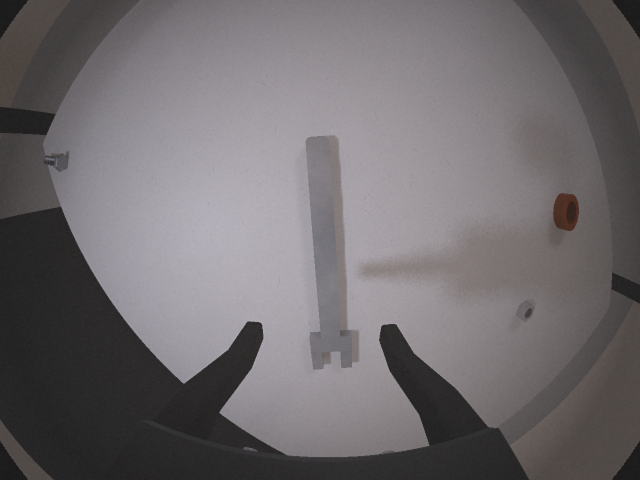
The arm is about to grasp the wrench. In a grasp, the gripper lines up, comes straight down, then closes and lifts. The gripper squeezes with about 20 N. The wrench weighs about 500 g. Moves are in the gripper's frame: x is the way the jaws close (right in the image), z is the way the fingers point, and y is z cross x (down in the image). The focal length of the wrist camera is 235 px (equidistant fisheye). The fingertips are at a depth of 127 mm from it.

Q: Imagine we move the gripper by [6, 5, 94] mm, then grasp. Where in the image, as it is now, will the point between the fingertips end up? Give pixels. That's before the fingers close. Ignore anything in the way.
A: [328, 280]

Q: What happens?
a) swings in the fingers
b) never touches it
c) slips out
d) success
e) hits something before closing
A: d

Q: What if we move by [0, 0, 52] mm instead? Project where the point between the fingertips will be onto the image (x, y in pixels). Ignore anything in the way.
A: [322, 295]

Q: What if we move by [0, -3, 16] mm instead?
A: [321, 316]

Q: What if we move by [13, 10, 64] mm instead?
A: [337, 299]

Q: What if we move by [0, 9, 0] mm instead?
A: [321, 345]

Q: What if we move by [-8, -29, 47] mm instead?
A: [312, 261]

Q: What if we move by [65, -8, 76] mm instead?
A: [396, 274]
